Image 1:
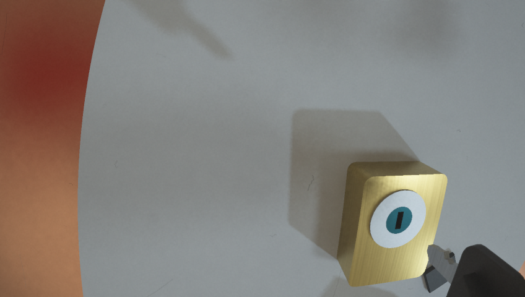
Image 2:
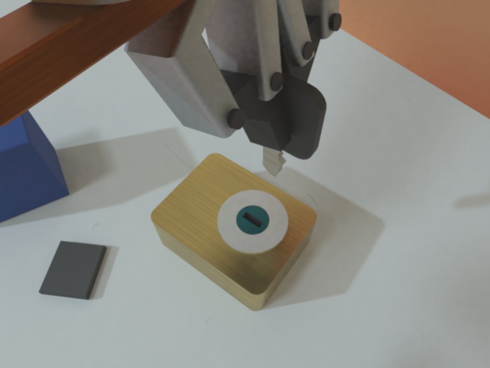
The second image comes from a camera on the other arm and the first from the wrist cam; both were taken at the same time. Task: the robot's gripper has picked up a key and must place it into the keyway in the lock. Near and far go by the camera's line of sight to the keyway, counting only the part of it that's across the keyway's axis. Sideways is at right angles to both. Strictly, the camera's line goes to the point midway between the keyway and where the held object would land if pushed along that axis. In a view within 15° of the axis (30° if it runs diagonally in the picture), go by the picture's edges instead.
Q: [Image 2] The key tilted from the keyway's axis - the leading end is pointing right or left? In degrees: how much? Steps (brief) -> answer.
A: Leading end at (274, 172)
10 mm back along its center line: (275, 156)
If it were straight, that would be at (276, 155)
The difference has a component of 0.7 px left
At about 2.98 px/mm, that's 0.7 / 2.98 = 0.2 mm
Its back end leans asin(0.2 / 10) = 1° that way, so its leading end points right
Answer: 1° right
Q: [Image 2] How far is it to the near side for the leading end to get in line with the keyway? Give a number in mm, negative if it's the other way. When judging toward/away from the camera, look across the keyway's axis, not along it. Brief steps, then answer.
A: Image 2: leading end at (274, 172), keyway at (252, 219)
Image 1: leading end at (430, 247), keyway at (399, 220)
Let g be the gap along the axis, d the offset away from image 2's camera, and s the offset to the right in image 2
s ≈ 7.4 mm
In image 2 it looks 16.9 mm out along the axis: 0.48 g + 0.88 d - 0.04 s = 16.9
In image 1 it looks 16.2 mm out along the axis: 0.64 g - 0.22 d - 0.73 s = 16.2
Solving: g = 34.1 mm, d = 1.0 mm
Answer: 1.0
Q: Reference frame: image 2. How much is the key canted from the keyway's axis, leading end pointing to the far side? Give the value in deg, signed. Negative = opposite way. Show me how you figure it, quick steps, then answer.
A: Leading end at (274, 172)
10 mm back along its center line: (275, 156)
If it were straight, that would be at (276, 155)
The difference has a component of 0.8 px to the near side
At about 2.34 px/mm, that's 0.8 / 2.34 = 0.3 mm
Its back end leans asin(0.3 / 10) = 2° that way, so its leading end points to the far side
Answer: 2
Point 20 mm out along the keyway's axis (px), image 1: (419, 240)
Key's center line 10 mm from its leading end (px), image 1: (445, 261)
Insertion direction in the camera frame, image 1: [-0.05, -0.23, 0.97]
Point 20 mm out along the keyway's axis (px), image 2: (253, 195)
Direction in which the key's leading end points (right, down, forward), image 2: [0.03, 0.52, 0.85]
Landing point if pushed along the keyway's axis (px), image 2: (269, 218)
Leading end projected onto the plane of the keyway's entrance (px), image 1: (392, 210)
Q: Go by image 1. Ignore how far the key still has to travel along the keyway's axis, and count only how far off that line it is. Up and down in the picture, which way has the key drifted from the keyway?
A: Up
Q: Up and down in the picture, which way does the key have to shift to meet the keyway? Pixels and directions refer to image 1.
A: Down
